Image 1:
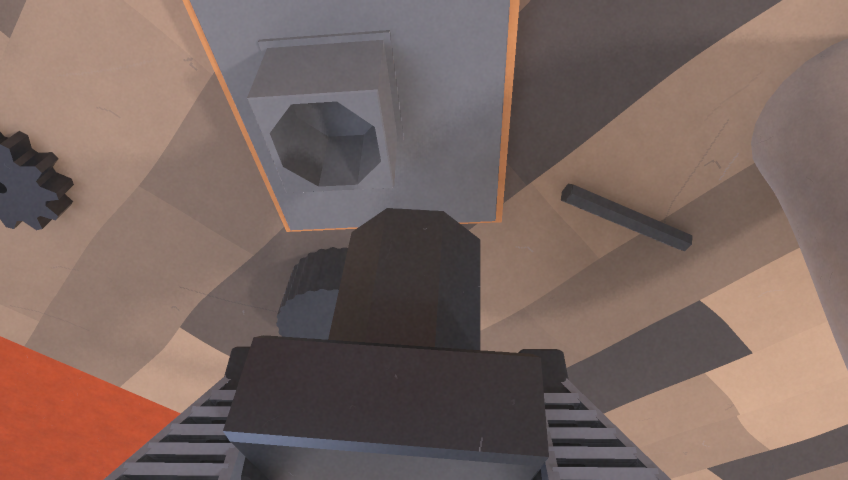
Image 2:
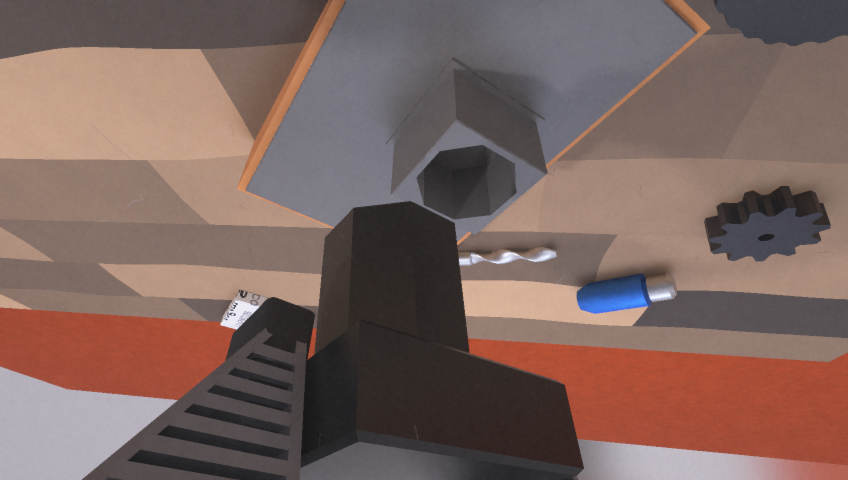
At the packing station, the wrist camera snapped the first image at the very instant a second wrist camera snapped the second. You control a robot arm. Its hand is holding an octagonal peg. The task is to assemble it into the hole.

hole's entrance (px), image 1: (326, 147)
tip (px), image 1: (416, 249)
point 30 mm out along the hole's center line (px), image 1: (310, 227)
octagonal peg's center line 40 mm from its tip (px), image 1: (398, 419)
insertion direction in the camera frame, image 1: [0.01, -0.78, 0.62]
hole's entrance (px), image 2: (467, 185)
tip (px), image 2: (393, 243)
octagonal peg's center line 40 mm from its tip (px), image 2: (396, 418)
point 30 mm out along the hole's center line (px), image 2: (472, 264)
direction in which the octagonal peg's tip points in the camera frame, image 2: [-0.05, -0.81, 0.59]
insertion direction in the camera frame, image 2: [0.01, -0.79, 0.62]
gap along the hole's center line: 36.4 mm
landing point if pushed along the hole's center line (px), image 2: (399, 142)
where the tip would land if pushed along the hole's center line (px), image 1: (418, 148)
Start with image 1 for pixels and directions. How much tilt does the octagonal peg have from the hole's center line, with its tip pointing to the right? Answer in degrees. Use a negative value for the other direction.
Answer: 4
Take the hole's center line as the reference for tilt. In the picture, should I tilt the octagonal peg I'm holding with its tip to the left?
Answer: Yes
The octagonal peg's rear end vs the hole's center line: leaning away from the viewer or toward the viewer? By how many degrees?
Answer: away, 1°
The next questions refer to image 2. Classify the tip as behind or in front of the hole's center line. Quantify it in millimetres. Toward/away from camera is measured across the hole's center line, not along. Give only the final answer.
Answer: in front, 16.7 mm
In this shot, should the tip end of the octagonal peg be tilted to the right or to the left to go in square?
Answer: It should be tilted to the right.
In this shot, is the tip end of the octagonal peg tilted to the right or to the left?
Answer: It's tilted to the left.
